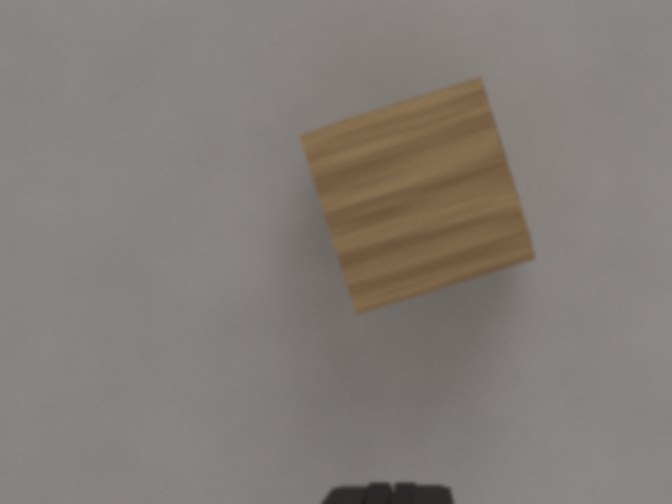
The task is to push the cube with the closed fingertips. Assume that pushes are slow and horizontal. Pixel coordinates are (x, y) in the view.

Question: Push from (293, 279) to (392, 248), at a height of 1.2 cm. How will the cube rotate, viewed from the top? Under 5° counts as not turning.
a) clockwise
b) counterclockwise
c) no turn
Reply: b
